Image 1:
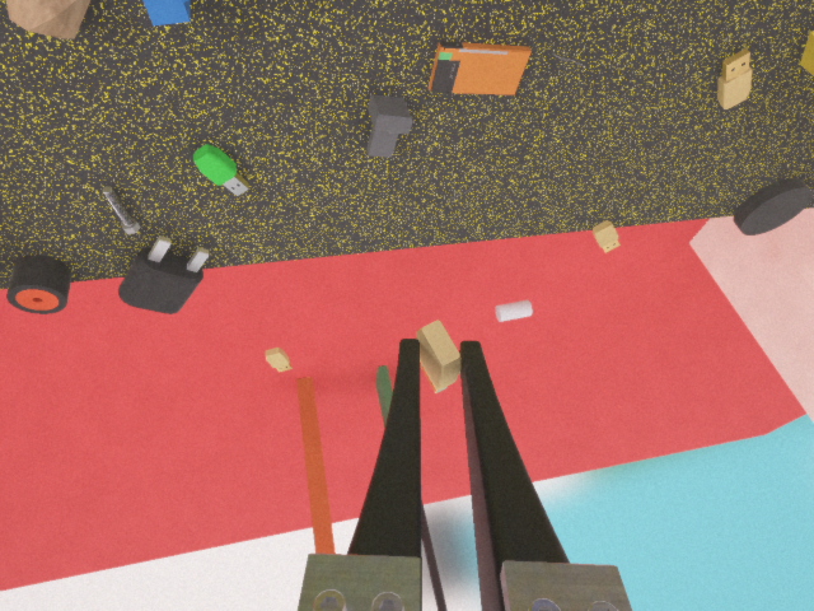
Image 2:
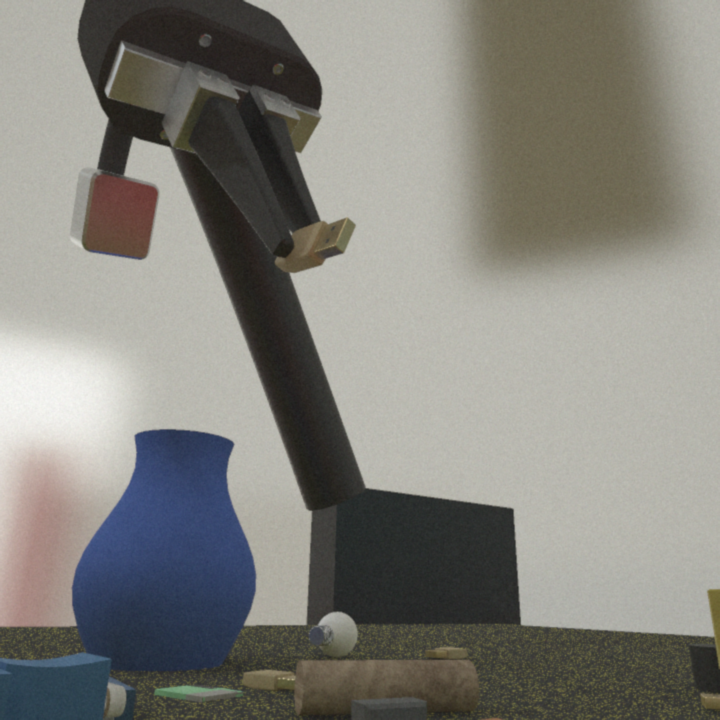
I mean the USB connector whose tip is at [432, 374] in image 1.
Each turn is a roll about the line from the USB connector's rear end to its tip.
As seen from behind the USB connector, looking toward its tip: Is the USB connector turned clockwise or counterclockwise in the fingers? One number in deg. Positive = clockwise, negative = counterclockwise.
-29.7
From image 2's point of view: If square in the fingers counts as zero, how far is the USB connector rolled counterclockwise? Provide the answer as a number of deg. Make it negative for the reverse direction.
-29.7
